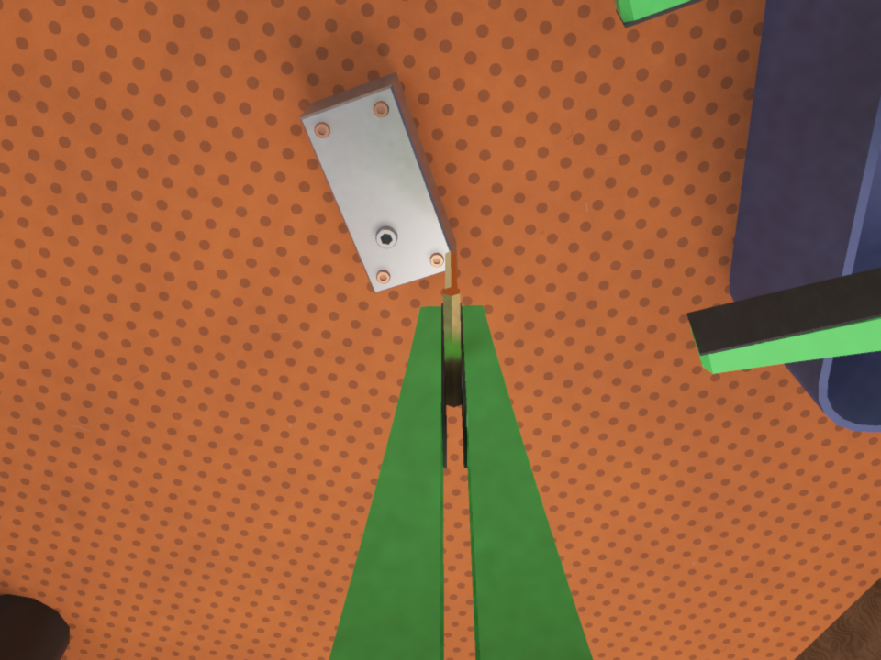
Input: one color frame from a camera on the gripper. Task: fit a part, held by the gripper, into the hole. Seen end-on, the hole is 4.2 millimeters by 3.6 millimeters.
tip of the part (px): (450, 256)
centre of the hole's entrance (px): (386, 239)
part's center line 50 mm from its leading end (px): (452, 341)
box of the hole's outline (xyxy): [380, 233, 392, 244]
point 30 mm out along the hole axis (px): (379, 277)
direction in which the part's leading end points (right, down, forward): [0.01, -0.50, 0.87]
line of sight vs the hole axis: 22 degrees
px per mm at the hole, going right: 3.1
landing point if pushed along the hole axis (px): (449, 238)

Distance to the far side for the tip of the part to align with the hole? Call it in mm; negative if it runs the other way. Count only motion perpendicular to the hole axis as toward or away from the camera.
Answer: 1.8

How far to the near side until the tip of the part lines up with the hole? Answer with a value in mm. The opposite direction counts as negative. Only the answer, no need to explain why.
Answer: -1.8

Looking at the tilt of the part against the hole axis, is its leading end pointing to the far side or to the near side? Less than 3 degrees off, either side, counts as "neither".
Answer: neither

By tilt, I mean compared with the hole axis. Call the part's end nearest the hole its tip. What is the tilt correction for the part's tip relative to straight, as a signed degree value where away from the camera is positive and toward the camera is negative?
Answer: +2°

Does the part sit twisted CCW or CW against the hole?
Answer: It sits twisted 17° CW.

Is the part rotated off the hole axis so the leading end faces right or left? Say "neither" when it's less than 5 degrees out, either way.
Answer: neither
